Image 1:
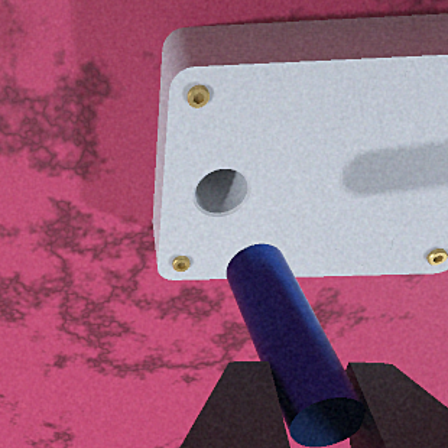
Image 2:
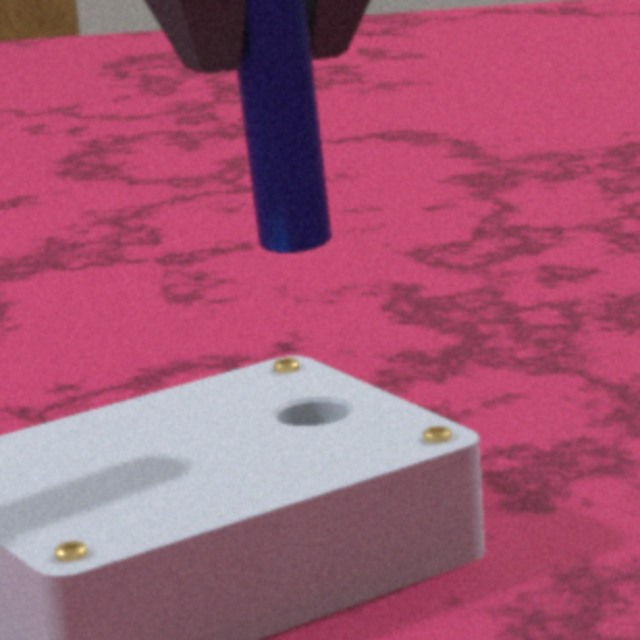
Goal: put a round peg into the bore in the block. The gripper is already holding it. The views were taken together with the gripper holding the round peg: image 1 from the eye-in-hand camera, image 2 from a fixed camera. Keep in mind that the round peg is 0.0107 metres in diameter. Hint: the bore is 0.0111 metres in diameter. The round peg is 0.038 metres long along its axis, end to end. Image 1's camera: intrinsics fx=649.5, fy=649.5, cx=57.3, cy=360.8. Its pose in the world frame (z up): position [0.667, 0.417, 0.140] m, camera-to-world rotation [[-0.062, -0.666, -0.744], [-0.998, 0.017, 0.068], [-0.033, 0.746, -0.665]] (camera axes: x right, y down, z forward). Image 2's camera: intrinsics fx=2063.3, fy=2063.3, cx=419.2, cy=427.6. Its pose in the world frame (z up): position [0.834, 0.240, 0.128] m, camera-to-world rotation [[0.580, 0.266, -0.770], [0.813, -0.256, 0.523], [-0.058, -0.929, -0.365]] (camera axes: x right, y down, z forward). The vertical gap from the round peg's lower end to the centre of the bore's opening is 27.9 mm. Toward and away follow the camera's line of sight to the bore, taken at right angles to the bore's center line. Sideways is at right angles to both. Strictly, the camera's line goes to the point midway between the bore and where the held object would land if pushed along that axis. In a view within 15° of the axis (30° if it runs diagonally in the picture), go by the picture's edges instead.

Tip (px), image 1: (255, 268)

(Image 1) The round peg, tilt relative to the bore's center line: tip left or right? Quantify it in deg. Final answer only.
Left, 6°
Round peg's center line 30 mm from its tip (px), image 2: (271, 37)
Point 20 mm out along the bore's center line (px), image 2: (302, 284)
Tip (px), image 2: (295, 238)
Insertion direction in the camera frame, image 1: [0.03, -0.75, 0.67]
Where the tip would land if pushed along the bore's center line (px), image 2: (310, 418)
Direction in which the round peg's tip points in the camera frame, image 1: [-0.05, -0.68, 0.73]
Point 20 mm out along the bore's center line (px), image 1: (235, 251)
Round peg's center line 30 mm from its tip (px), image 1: (309, 384)

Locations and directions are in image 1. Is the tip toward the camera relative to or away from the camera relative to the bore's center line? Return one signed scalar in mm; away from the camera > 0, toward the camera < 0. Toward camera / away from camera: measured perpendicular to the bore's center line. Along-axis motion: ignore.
-1.7

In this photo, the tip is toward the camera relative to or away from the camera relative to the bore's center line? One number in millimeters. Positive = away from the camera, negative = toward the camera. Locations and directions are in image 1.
-1.7
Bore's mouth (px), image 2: (312, 411)

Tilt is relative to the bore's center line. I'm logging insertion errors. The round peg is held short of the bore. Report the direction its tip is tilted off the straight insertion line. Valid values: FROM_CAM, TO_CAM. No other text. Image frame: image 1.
FROM_CAM

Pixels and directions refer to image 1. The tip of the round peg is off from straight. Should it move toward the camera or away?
toward
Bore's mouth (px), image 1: (221, 193)
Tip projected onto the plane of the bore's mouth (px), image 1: (232, 182)

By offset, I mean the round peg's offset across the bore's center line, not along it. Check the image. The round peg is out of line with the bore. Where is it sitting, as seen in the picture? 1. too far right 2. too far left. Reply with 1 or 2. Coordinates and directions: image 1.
1

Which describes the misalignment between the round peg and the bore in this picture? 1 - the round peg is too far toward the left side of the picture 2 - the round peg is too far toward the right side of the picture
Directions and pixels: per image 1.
2
